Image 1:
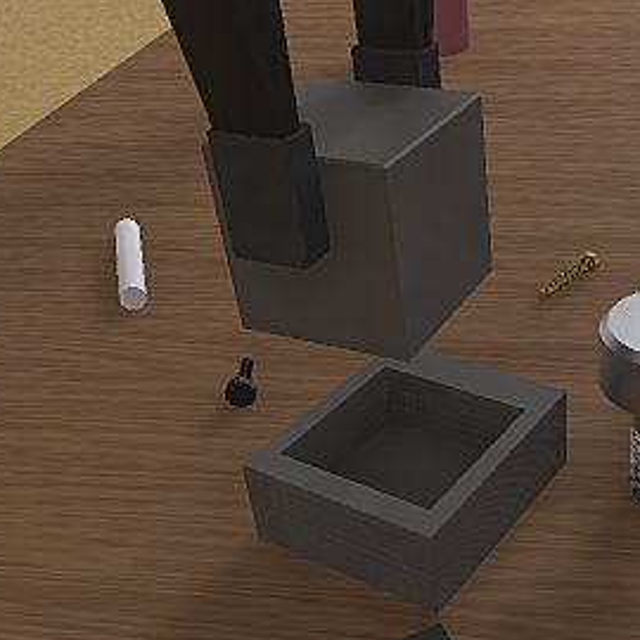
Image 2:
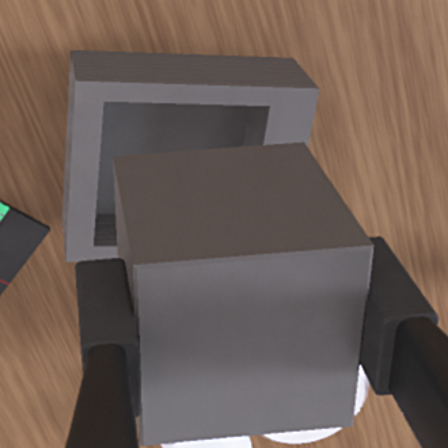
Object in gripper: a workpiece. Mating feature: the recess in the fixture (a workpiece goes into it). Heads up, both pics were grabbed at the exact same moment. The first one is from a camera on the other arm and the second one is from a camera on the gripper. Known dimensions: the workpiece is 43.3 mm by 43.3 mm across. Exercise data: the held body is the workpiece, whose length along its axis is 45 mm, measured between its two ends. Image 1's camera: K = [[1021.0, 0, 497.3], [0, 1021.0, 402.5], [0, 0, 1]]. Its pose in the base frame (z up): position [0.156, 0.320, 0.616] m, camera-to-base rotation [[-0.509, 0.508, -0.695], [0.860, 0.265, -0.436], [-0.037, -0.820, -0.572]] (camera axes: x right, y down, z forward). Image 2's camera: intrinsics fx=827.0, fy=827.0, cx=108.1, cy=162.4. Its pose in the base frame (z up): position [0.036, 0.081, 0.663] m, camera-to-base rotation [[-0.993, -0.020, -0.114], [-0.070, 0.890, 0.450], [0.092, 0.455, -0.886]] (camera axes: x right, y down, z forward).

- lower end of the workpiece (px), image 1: (372, 300)
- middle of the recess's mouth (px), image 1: (405, 431)
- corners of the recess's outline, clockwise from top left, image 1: (279, 453), (385, 366), (525, 409), (429, 510)
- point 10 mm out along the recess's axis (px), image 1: (401, 399)
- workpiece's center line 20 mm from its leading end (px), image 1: (361, 223)
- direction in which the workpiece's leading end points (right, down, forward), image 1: [0.05, 0.81, 0.58]
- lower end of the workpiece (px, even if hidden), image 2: (207, 230)
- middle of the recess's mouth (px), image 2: (178, 178)
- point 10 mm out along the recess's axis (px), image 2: (185, 196)
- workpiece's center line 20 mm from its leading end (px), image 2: (224, 278)
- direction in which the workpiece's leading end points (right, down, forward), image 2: [-0.08, -0.45, 0.89]
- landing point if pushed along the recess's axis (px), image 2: (181, 160)
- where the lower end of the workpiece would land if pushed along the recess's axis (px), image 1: (387, 424)
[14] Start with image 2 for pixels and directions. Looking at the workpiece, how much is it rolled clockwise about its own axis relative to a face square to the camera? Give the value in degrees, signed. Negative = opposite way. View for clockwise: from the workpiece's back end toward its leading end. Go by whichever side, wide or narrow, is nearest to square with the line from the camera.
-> 17
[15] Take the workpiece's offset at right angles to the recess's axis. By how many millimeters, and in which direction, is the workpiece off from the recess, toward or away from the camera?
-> 5 mm toward the camera
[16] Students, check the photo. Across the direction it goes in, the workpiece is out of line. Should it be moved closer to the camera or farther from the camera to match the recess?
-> Farther
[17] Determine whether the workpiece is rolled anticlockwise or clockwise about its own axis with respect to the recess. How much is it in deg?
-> 7° anticlockwise
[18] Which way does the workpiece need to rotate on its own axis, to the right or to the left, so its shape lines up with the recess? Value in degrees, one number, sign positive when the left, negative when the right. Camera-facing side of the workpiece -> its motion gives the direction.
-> -7
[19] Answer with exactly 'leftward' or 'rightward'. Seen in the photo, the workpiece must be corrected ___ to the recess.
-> leftward
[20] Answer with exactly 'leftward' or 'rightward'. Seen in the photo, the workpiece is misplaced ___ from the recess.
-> rightward
